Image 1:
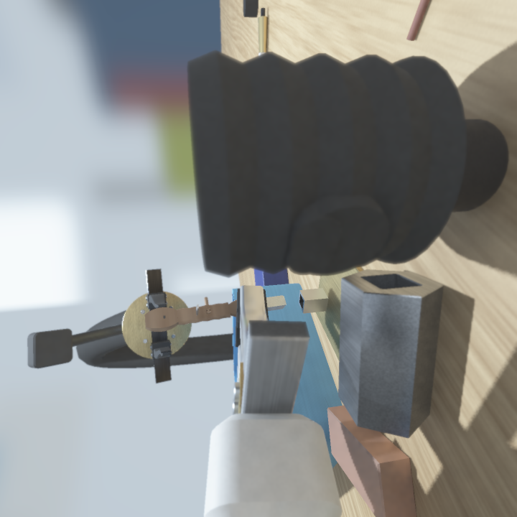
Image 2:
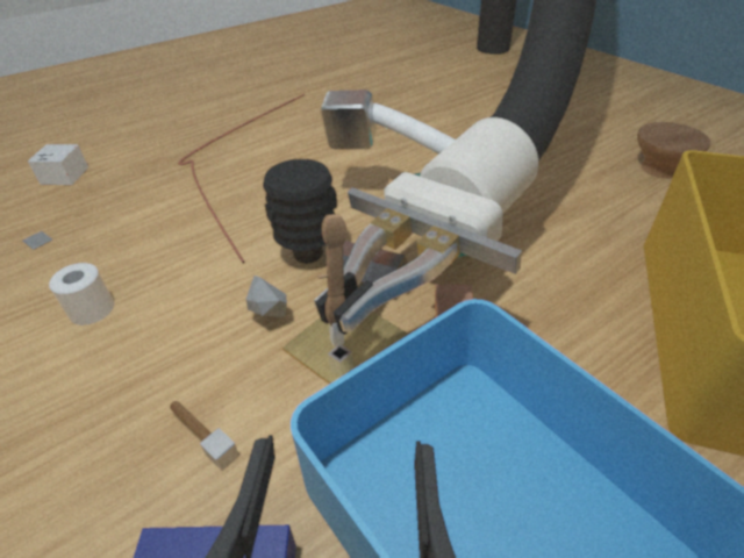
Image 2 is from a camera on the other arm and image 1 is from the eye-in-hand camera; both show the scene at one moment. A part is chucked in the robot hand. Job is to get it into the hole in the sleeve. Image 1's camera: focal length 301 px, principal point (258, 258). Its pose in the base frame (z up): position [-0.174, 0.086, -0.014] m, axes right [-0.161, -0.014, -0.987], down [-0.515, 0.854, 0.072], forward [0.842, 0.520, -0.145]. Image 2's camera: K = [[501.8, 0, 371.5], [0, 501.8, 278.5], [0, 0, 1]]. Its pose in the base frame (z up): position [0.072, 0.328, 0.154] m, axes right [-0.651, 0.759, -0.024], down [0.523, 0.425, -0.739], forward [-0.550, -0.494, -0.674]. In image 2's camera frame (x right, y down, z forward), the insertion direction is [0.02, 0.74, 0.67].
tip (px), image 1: (283, 301)
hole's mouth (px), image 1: (301, 301)
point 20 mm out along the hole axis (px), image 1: (266, 305)
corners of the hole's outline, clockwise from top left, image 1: (300, 293), (303, 300), (302, 310), (299, 302)
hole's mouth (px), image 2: (339, 352)
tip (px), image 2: (337, 342)
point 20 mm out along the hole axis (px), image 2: (337, 328)
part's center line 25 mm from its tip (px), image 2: (336, 304)
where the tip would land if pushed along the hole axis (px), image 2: (338, 354)
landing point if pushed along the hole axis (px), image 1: (300, 300)
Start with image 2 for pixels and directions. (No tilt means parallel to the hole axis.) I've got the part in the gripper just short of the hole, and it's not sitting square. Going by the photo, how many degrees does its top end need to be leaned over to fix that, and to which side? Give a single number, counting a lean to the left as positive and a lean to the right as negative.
4°
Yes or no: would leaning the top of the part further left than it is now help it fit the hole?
yes
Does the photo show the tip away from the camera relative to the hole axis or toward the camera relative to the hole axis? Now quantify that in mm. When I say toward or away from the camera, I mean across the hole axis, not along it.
0.9 mm toward
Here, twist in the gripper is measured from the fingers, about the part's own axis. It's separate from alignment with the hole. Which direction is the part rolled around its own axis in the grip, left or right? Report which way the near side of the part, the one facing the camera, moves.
left
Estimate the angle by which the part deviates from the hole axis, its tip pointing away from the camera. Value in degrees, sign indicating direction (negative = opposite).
-9
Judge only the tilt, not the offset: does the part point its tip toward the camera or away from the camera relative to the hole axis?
toward
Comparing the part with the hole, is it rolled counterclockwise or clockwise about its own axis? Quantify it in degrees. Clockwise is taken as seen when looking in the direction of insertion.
Can't tell exactly from this view: probably between 45 degrees clockwise and 12 degrees clockwise. A closer look or another angle would help.
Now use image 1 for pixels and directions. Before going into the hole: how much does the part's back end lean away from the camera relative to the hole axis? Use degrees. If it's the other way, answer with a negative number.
-10
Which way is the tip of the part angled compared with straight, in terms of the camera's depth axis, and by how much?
Away from the camera, 10°
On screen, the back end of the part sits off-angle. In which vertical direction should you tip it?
Up
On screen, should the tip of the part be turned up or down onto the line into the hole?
down
